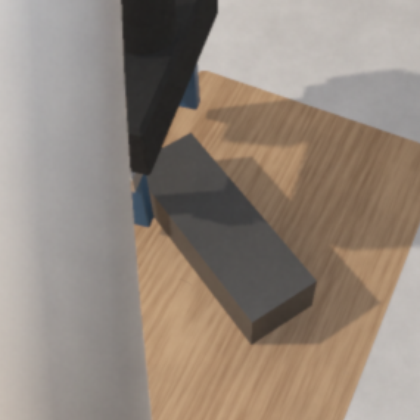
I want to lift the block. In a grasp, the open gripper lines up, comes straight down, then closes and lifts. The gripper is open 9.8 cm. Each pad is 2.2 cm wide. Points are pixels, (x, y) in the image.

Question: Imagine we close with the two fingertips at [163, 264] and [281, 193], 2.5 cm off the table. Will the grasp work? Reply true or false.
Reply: true
